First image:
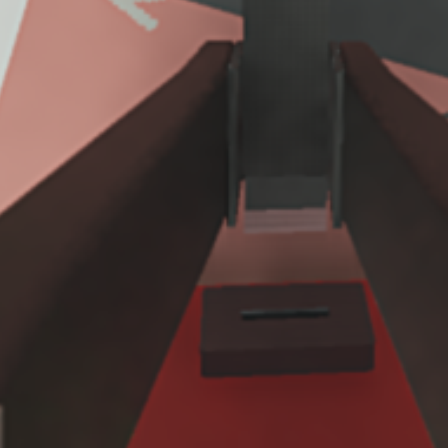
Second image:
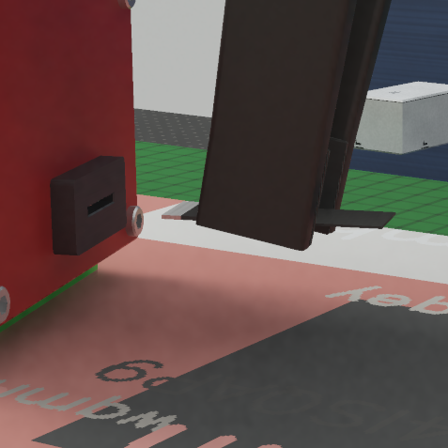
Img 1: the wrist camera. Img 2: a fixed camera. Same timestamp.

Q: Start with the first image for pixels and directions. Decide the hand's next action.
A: It's lined up and straight, so guide it straight in.
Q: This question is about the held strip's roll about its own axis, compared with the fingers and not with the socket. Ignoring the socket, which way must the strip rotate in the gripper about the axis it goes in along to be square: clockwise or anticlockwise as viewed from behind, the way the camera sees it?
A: clockwise
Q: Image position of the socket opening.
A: (285, 314)
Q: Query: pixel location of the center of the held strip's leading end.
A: (285, 230)
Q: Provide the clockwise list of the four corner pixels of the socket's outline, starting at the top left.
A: (242, 312), (328, 309), (329, 316), (242, 319)
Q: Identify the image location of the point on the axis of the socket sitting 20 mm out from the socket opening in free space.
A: (286, 205)
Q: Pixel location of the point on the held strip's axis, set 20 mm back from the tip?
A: (285, 117)
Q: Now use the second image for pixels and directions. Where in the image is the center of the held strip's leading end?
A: (172, 209)
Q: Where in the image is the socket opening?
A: (101, 204)
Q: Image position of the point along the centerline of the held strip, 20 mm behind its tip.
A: (267, 214)
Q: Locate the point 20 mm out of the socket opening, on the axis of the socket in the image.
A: (194, 209)
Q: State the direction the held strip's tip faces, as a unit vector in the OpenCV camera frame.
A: [-0.98, -0.05, 0.17]
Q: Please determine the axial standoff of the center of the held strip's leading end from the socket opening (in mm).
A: 15.3
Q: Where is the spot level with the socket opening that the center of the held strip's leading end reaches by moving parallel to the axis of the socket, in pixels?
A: (101, 206)
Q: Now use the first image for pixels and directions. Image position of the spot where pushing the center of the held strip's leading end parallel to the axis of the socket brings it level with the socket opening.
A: (284, 312)
